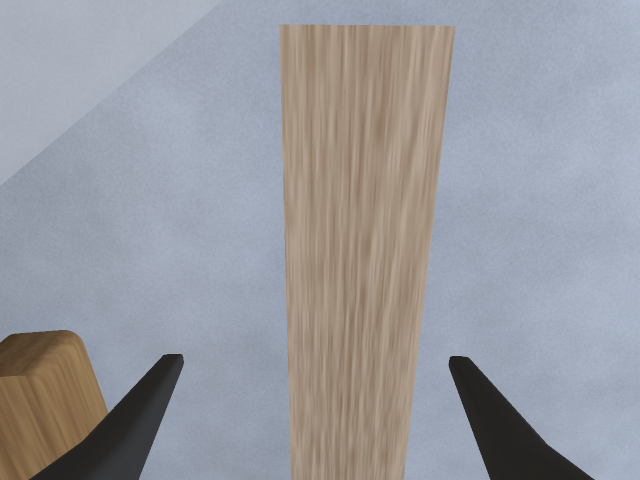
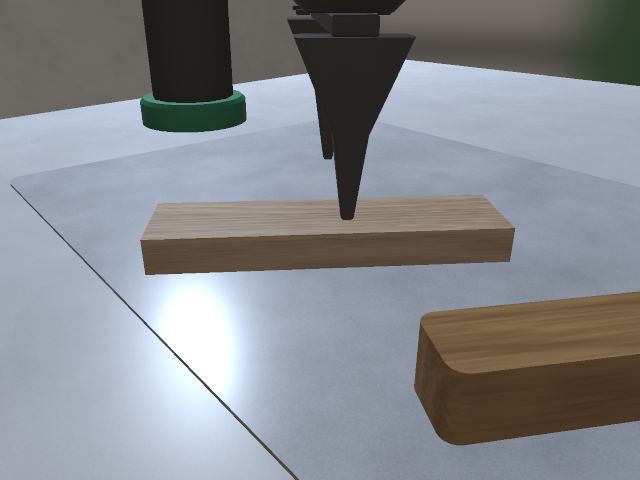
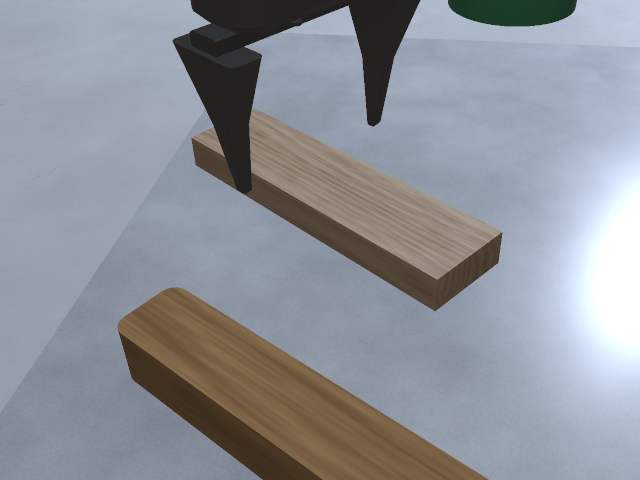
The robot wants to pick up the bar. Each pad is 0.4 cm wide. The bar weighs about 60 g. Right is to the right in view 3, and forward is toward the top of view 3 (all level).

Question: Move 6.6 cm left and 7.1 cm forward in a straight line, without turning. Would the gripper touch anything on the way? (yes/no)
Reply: no
